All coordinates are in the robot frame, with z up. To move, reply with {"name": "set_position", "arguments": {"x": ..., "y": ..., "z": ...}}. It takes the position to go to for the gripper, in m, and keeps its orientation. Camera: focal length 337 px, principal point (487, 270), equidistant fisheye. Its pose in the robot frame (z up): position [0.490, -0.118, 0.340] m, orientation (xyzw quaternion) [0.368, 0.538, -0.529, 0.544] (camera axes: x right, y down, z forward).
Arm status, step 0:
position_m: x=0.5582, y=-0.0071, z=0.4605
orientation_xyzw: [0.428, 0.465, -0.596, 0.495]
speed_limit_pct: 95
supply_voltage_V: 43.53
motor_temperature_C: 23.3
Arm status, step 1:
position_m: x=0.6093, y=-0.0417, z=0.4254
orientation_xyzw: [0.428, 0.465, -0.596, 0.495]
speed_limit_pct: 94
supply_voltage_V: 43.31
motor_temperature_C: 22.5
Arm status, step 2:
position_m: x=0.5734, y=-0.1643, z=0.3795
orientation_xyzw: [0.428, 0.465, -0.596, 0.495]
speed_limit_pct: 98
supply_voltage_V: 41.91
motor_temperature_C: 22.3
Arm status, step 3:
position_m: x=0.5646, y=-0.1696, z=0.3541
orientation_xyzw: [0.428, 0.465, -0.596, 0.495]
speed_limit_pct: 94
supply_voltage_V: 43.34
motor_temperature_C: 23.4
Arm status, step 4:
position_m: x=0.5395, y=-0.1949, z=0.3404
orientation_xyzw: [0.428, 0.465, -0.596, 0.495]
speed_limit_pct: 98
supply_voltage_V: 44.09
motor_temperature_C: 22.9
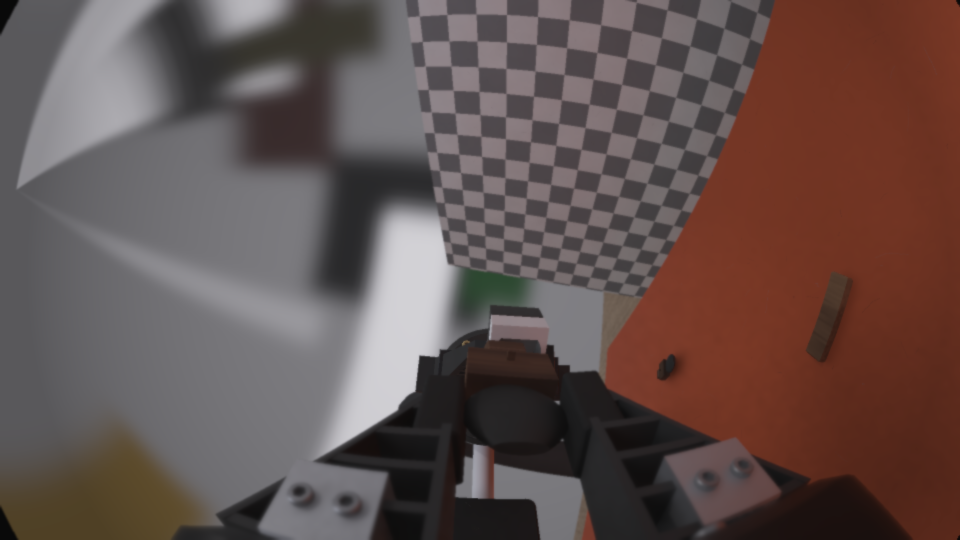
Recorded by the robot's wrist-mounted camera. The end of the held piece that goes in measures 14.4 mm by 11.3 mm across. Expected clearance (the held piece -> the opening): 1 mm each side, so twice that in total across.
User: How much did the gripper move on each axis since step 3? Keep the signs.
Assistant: x=-0.0251, y=-0.0253, z=-0.0137
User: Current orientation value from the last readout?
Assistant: [0.428, 0.465, -0.596, 0.495]
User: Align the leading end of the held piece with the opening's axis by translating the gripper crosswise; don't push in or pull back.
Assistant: {"name": "set_position", "arguments": {"x": 0.5395, "y": -0.1959, "z": 0.3357}}
